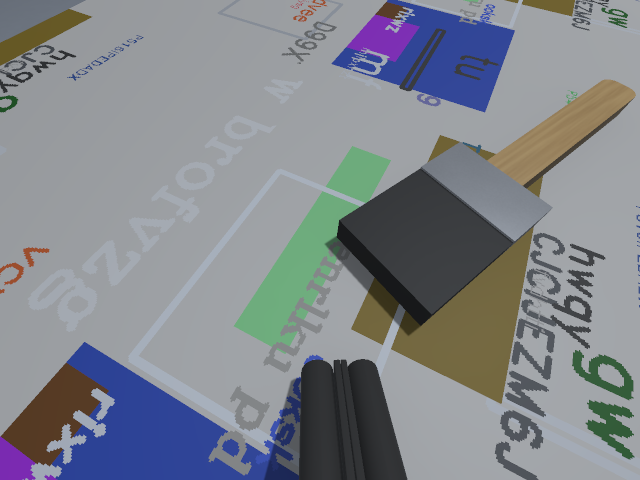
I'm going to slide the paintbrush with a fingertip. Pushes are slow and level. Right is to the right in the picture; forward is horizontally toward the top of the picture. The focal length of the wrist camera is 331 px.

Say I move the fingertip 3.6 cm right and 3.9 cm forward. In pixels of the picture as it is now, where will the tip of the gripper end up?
(433, 265)

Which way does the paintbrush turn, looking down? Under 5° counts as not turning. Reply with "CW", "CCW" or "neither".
neither

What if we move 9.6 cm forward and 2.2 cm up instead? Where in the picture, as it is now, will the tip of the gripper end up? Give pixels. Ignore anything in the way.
(336, 110)
